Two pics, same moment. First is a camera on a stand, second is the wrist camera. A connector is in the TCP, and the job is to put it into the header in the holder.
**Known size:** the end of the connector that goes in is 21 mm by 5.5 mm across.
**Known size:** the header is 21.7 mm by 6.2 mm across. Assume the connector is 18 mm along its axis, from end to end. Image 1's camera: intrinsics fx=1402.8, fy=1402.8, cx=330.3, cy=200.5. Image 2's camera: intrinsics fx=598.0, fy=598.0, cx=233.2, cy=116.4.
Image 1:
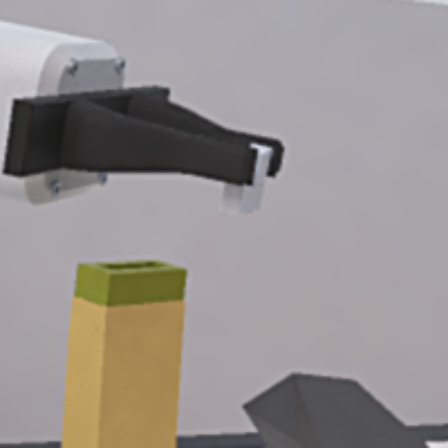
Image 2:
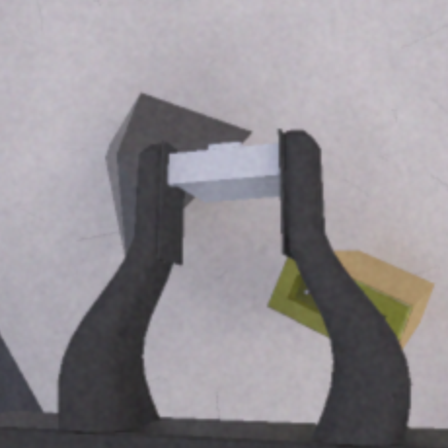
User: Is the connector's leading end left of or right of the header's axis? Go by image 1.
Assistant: Right
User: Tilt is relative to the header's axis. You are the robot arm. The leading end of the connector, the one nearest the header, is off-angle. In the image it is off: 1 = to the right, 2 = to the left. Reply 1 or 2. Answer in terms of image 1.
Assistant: 2
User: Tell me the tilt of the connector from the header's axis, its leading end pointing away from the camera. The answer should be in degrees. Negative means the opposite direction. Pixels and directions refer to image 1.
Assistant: 2.2
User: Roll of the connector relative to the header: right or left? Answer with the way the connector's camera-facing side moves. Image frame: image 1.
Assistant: Right
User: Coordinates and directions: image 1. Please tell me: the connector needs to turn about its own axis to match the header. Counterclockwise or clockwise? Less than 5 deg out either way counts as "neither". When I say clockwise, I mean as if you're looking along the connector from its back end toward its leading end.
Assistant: Clockwise
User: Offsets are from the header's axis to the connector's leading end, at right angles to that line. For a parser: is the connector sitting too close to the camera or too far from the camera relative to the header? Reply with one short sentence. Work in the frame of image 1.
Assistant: It is too far from the camera.
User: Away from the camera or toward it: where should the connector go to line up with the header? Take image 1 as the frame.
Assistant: Toward it
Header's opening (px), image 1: [133, 265]
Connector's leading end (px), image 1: [239, 210]
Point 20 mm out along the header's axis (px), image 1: [141, 196]
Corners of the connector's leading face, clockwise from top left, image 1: [219, 212], [241, 204], [259, 209], [237, 216]
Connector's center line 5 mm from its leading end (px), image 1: [243, 193]
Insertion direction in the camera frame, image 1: [-0.13, 0.98, 0.12]
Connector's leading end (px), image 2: [251, 186]
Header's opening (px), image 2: [335, 306]
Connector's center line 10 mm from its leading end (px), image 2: [236, 174]
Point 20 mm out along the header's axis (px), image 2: [316, 309]
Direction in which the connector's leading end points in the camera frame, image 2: [0.32, 0.34, 0.88]
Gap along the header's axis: 18.7 mm
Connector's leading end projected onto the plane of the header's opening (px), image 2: [275, 198]
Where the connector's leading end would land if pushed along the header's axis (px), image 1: [232, 274]
